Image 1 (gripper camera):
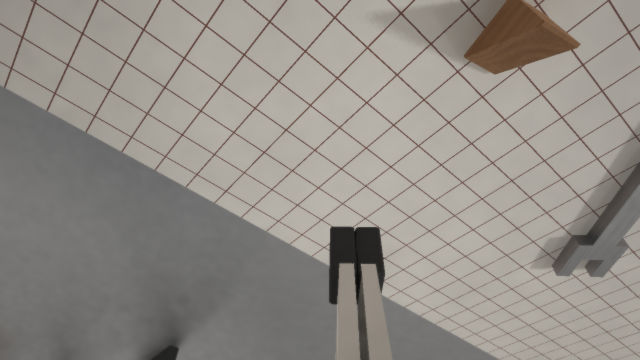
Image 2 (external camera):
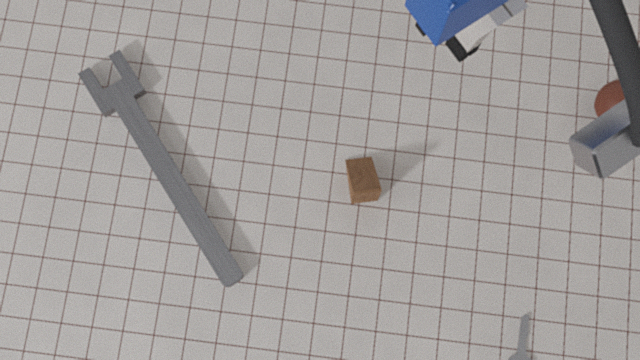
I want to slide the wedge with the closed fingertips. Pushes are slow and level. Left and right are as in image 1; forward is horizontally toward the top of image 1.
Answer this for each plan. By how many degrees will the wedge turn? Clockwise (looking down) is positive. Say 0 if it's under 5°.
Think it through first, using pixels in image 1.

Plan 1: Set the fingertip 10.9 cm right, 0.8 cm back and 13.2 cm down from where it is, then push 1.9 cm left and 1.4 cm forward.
Center of mass: (519, 36)
Path: (522, 84) to (498, 61)
Looking along the push, its line passes 1.6 cm left of the center of mass.
Pushing on the left turns it clockwise.
Answer: 35
